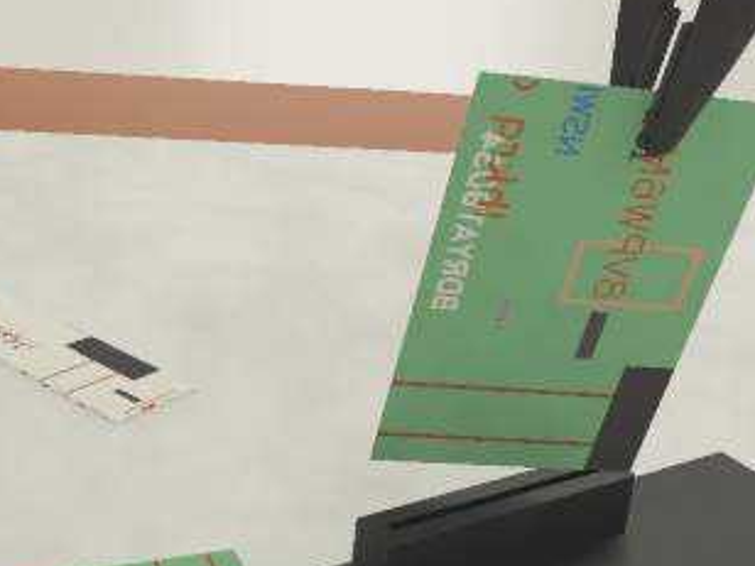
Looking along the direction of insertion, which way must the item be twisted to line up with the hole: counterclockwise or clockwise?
counterclockwise
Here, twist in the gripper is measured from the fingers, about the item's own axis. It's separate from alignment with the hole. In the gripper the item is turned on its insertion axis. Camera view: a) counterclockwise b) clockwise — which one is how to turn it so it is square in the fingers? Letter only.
a
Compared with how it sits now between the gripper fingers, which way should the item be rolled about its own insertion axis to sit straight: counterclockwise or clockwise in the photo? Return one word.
counterclockwise
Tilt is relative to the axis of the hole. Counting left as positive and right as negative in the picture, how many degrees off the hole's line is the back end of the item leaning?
-9°
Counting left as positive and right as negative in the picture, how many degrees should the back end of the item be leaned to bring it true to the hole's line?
9°
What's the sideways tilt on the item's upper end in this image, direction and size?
Right, 9°
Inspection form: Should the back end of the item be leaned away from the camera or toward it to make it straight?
The back end should be leaned 14° away from the camera.
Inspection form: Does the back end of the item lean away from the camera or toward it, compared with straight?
The back end leans 14° toward the camera.
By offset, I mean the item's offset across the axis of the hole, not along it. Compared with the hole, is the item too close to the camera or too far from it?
Too far
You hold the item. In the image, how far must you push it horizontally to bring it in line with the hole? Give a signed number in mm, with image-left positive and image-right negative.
-1.1 mm
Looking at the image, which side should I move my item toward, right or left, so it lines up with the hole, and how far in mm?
Right, 1.1 mm
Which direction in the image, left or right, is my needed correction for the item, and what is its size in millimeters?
Right, 1.1 mm
